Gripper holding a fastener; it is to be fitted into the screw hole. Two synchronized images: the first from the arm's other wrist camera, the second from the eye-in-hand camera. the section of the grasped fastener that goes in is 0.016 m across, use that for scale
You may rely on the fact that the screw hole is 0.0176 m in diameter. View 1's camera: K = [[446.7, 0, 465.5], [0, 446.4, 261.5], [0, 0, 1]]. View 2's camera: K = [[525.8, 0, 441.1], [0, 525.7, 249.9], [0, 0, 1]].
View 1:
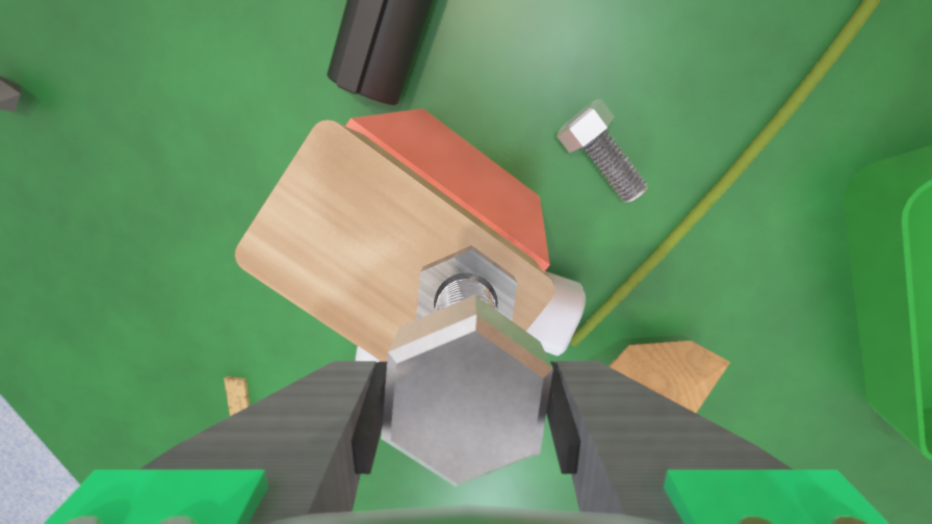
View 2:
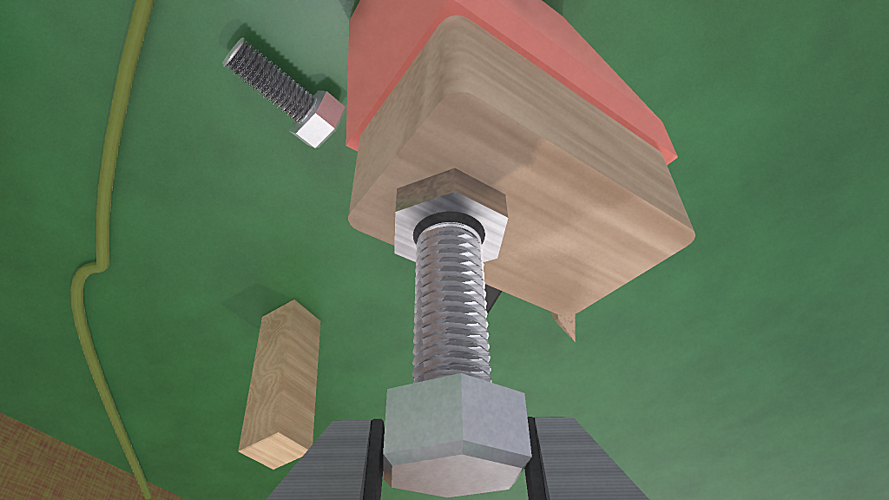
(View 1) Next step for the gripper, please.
It's lined up and straight, so push it straight in.
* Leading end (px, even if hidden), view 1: (465, 306)
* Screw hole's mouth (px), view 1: (465, 304)
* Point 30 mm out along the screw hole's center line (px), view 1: (465, 345)
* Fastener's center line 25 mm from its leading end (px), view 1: (465, 339)
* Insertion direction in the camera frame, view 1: [0.00, -0.19, 0.98]
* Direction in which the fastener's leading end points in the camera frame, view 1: [0.00, -0.19, 0.98]
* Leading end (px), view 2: (449, 242)
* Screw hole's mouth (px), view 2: (449, 236)
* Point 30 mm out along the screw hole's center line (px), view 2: (451, 345)
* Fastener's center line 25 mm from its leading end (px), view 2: (451, 333)
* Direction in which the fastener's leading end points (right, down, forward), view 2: [-0.01, -0.77, 0.63]
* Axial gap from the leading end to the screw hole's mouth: 1.9 mm
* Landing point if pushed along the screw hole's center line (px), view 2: (449, 236)
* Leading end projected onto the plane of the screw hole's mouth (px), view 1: (465, 304)
